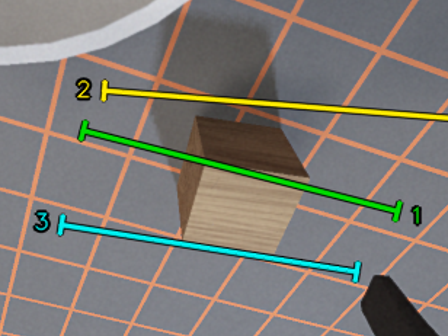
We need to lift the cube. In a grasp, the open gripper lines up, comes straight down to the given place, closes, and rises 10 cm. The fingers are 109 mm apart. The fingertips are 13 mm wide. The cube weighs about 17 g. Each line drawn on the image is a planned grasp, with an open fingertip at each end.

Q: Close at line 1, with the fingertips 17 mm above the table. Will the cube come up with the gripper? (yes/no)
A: yes
